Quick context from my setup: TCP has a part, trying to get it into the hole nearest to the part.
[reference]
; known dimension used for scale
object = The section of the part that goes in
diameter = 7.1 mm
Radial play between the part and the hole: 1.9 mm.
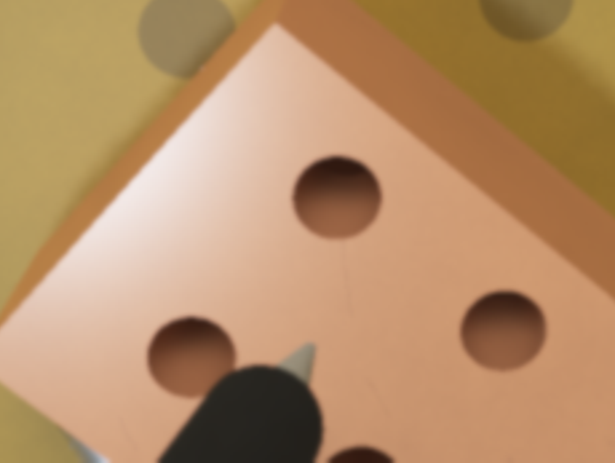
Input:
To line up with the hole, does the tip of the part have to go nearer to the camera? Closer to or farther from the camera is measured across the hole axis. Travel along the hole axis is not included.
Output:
Yes

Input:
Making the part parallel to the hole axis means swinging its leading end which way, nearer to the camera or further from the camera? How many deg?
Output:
Nearer, 9°

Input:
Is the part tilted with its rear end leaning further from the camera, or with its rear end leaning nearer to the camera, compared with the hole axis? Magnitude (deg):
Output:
Nearer, 9°

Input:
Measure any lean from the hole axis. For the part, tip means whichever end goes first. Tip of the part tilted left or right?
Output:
Right

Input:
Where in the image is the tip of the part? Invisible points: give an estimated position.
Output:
[309, 348]

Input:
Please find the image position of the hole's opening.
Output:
[337, 197]

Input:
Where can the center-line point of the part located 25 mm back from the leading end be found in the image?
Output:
[252, 441]

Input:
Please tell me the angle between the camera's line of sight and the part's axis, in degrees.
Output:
20°

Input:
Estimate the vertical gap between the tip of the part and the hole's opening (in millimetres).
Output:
37 mm

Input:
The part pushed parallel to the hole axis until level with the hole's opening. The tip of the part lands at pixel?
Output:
[337, 203]
